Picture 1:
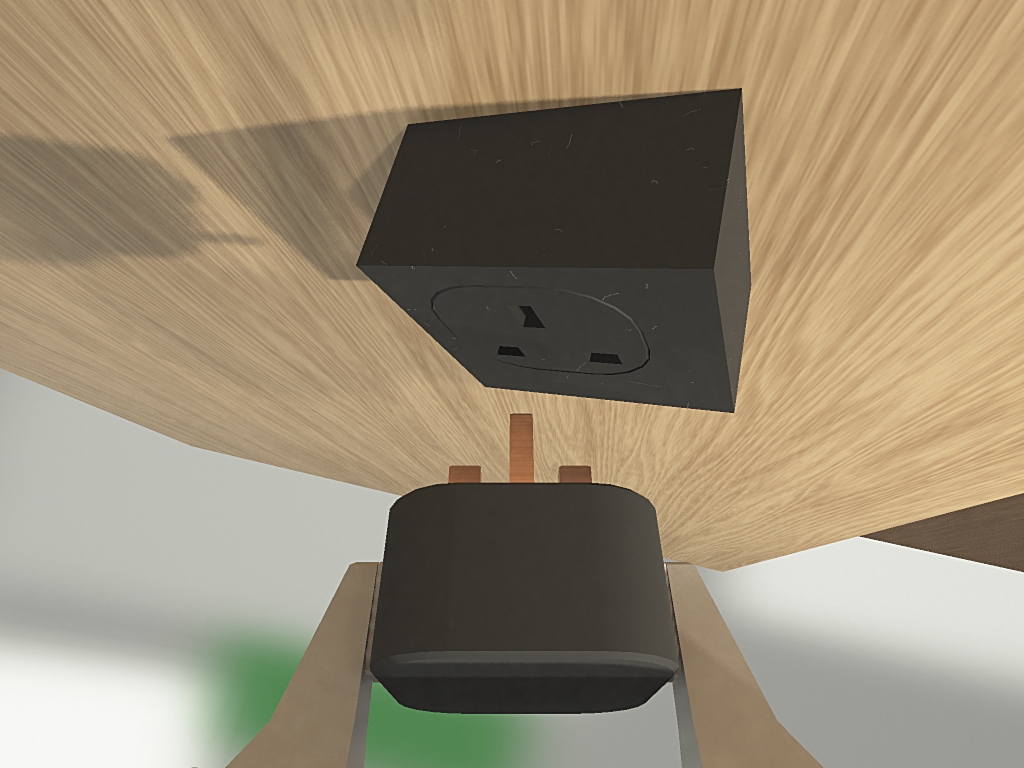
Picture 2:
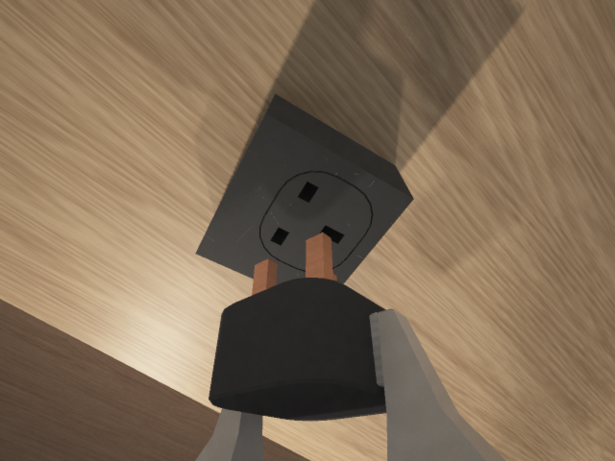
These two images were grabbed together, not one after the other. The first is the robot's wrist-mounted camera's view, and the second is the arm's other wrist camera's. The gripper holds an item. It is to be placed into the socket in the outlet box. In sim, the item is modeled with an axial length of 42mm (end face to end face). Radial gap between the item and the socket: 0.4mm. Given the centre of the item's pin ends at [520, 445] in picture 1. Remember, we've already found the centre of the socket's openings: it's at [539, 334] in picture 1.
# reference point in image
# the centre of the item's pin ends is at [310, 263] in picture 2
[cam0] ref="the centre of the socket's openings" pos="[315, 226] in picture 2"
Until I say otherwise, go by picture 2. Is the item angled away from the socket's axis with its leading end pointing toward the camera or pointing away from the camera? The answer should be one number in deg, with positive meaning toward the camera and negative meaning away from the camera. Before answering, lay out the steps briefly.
Leading end at [310, 263]
30 mm back along its center line: [311, 356]
If it were straight, that would be at [310, 334]
The difference has a component of 29.0 px away from the camera
At about 2.56 px/mm, that's 29.0 / 2.56 = 11.3 mm
Its rear end leans asin(11.3 / 30) = 22° that way, so its leading end points toward the camera
Answer: 22
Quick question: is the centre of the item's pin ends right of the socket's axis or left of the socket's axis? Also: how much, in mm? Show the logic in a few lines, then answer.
Leading end at [310, 263], socket at [315, 226]
Gap along the axis ≈ 22.8 mm
Pushed straight in, it lands at [310, 227]
Its miss has a component of 4.5 px left
Scale that way ≈ 2.61 px/mm
Offset = 4.5 / 2.61 = 1.7 mm
Answer: left, 1.7 mm
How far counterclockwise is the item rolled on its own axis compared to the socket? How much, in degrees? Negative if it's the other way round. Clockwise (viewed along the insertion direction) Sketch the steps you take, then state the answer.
Across its leading end, its midline runs from [279, 276] to [345, 247]
Matched to the socket, that would run from [290, 280] to [334, 242]
So it's rolled about 20° clockwise
Answer: -20
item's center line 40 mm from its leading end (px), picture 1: [522, 673]
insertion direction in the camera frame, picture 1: [0.24, -0.92, 0.31]
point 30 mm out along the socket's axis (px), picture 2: [316, 276]
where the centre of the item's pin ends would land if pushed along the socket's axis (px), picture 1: [546, 337]
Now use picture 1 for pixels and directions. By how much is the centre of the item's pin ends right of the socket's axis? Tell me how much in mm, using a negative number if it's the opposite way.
1.6
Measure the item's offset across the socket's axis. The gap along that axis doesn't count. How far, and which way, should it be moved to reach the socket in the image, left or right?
1.6 mm left
